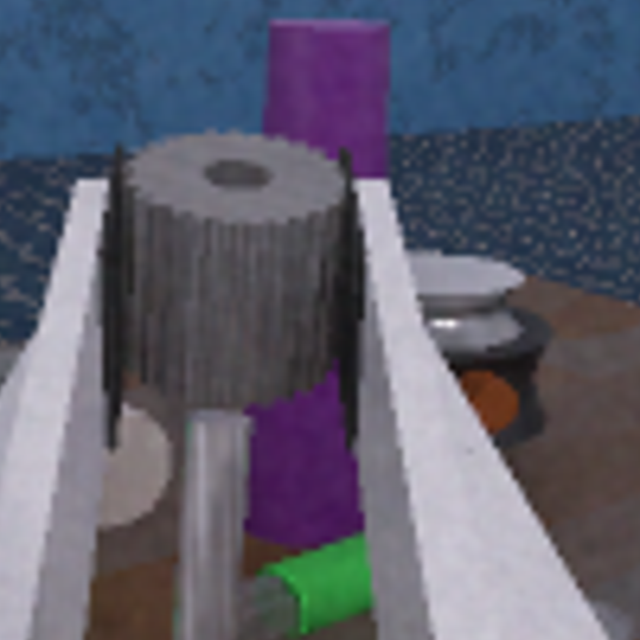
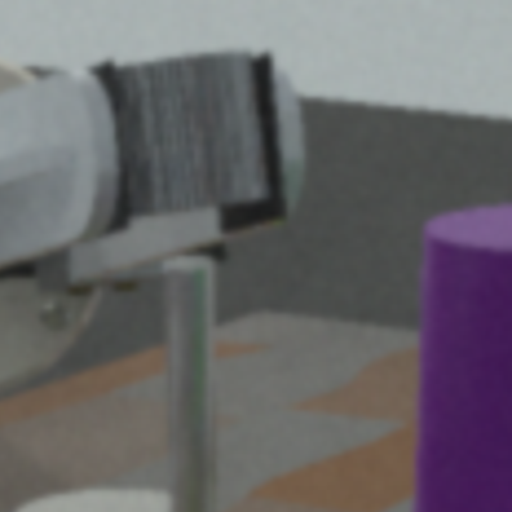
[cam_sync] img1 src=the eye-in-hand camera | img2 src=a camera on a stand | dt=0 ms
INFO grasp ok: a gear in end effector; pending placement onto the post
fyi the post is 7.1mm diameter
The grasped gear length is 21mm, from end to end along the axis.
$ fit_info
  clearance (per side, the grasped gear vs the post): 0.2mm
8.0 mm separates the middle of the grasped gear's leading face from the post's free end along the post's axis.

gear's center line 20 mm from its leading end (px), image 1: [236, 184]
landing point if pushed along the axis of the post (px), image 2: [188, 262]
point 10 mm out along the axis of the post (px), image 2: [187, 196]
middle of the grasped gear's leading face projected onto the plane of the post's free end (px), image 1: [219, 418]
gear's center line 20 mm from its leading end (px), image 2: [168, 70]
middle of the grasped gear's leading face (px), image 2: [187, 209]
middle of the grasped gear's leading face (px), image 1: [224, 349]
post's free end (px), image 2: [188, 263]
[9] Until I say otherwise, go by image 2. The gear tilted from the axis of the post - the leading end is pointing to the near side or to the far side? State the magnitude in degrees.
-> near side, 18°
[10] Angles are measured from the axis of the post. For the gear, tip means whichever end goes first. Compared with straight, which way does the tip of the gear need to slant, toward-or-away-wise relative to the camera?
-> Away from the camera
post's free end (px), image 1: [219, 418]
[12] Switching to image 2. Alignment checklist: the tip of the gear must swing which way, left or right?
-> left
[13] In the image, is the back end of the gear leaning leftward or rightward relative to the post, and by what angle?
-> Leftward, 7°
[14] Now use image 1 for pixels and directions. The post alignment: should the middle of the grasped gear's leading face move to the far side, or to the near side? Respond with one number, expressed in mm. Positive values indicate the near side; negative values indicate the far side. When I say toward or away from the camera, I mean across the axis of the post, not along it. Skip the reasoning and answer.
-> 0
